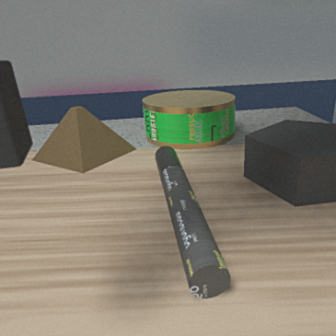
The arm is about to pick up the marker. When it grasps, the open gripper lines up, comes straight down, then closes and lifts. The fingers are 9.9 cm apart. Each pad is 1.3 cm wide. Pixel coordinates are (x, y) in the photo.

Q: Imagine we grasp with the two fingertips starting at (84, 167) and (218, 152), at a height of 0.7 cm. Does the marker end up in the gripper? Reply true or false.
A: true
